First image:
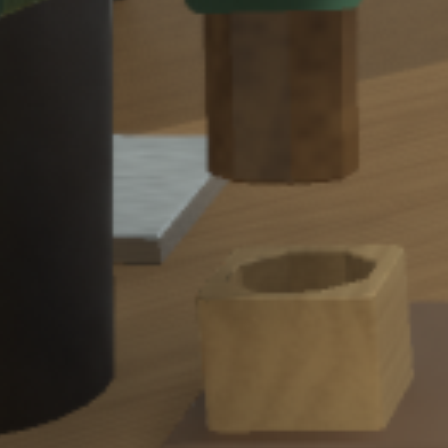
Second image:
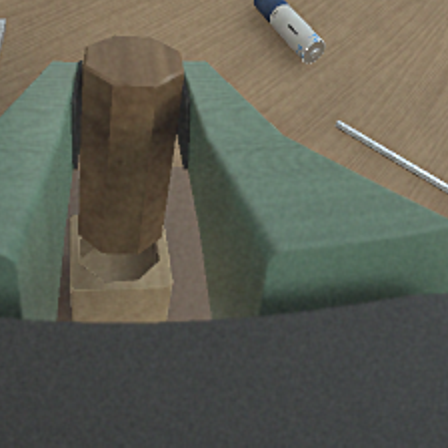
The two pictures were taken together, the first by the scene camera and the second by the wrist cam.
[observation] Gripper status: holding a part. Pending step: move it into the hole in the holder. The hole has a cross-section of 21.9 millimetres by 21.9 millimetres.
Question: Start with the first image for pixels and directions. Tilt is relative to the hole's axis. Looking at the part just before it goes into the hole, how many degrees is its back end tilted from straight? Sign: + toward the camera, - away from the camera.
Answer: -5°
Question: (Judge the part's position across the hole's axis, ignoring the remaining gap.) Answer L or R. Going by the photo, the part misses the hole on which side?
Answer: L
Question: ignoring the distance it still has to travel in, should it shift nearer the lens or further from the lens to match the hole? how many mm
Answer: further from the lens, 4 mm
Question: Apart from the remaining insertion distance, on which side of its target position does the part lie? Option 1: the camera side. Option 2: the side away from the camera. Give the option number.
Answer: 1
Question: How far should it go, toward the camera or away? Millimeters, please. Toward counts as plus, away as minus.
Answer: -4 mm
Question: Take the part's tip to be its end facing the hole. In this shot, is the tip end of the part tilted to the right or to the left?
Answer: It's tilted to the left.
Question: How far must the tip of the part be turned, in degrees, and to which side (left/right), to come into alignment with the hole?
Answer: 4 degrees, right
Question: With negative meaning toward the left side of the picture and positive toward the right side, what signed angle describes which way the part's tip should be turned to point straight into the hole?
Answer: +4°
